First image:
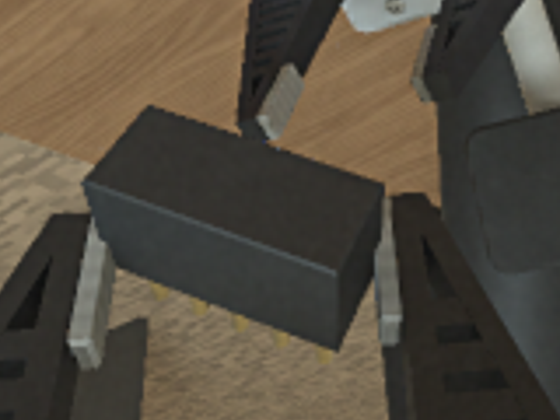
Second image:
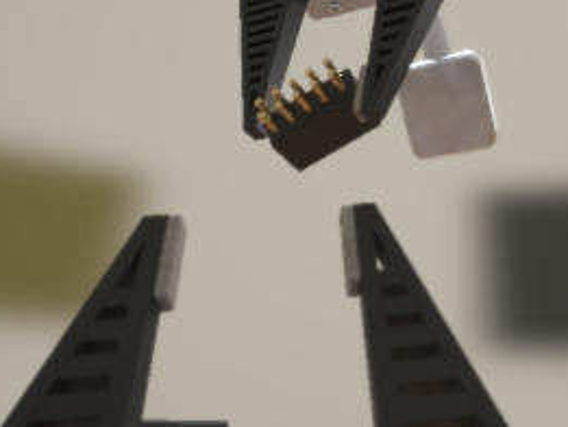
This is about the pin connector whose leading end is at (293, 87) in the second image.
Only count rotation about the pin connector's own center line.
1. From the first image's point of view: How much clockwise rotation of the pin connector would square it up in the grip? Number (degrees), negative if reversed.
-27
